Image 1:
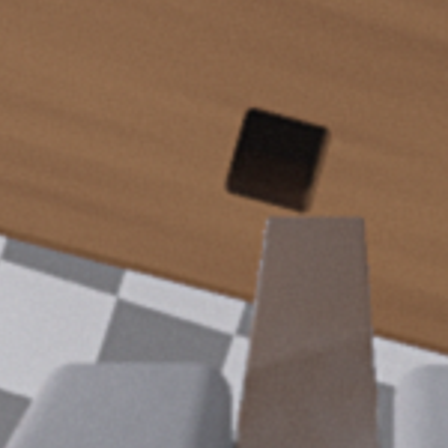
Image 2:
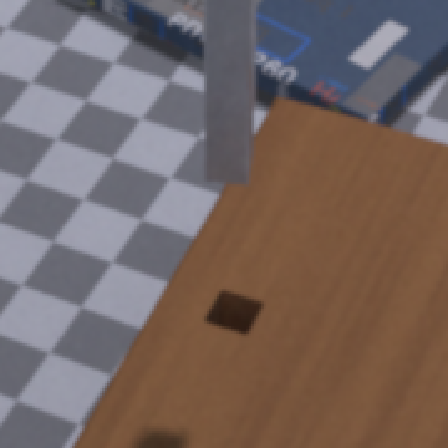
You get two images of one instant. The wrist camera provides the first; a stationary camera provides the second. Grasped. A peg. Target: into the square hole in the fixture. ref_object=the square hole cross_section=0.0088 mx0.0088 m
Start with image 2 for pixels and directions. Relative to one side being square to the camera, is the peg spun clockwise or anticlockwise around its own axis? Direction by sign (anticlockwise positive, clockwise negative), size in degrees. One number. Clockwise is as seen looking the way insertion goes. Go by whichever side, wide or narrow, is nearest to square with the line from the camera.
-6
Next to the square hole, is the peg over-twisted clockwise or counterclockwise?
counterclockwise
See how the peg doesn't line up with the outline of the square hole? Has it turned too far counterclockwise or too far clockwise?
counterclockwise
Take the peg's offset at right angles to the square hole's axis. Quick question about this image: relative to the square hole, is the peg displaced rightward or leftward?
It's displaced leftward.
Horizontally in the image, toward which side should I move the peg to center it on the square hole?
The right.
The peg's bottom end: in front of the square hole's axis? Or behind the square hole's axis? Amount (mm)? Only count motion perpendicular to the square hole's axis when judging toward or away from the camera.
3.8 mm in front
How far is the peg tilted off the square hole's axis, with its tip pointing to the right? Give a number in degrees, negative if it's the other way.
0
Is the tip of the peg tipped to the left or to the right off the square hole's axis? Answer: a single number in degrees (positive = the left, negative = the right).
0
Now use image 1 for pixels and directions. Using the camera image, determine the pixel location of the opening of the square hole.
[278, 160]
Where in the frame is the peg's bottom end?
[315, 265]
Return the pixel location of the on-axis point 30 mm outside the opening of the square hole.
[269, 224]
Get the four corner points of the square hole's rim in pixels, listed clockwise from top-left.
[246, 105], [334, 129], [309, 215], [222, 191]
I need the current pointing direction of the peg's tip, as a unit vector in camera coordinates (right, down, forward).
[-0.04, -0.05, 1.00]
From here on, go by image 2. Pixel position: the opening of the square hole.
[234, 312]
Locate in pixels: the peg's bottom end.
[228, 167]
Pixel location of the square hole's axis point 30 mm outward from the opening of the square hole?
[236, 196]
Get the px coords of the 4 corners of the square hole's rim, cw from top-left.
[221, 288], [265, 302], [247, 335], [202, 321]
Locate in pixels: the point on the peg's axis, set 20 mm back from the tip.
[229, 80]
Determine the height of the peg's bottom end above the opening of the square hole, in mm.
40.9
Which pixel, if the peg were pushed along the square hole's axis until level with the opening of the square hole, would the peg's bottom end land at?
[226, 327]
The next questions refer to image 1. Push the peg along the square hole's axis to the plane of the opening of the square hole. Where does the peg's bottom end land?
[318, 170]
